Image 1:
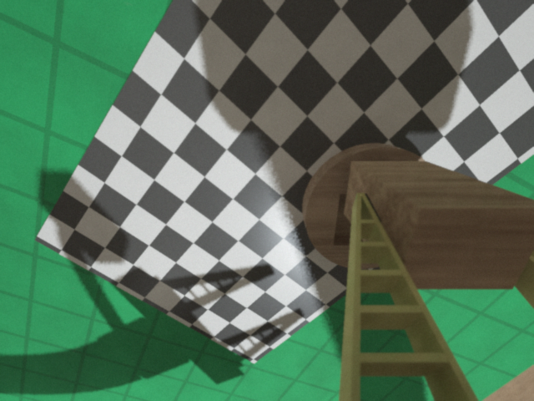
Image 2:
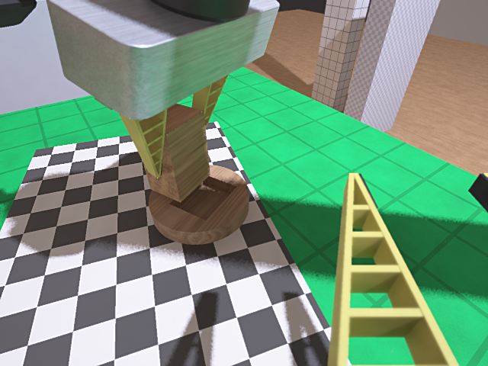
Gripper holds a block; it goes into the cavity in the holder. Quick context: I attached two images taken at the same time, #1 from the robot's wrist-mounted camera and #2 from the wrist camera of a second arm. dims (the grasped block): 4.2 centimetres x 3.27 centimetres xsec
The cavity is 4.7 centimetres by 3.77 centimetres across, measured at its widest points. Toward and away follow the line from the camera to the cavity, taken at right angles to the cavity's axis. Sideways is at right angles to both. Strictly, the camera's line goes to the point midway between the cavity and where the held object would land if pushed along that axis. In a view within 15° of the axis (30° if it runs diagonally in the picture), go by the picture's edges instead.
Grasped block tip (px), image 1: (382, 188)
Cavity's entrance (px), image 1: (372, 220)
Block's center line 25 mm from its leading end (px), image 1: (406, 205)
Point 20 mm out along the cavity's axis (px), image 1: (387, 237)
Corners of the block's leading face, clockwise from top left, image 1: (351, 161), (425, 161), (411, 213), (343, 213)
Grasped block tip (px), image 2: (181, 182)
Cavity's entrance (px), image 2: (204, 194)
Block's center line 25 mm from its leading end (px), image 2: (177, 158)
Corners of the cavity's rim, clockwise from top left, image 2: (169, 203), (202, 173), (236, 186), (206, 220)
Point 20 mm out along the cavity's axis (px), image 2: (202, 177)
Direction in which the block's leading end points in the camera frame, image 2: [0.00, 0.77, 0.64]
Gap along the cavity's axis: 4.8 mm
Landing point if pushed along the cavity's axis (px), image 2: (182, 186)
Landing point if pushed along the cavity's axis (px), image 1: (379, 185)
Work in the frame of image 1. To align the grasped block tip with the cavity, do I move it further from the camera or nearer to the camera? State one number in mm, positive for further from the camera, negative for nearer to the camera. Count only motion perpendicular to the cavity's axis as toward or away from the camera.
15.8
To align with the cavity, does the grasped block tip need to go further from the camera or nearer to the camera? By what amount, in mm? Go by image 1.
Further, 15.8 mm
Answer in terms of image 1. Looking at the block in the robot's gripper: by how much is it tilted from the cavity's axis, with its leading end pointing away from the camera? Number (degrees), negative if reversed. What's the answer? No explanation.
0
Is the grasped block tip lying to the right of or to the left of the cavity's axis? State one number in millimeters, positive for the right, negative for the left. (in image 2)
-17.6
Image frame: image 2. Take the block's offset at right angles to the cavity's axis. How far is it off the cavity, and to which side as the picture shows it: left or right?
17.6 mm to the left
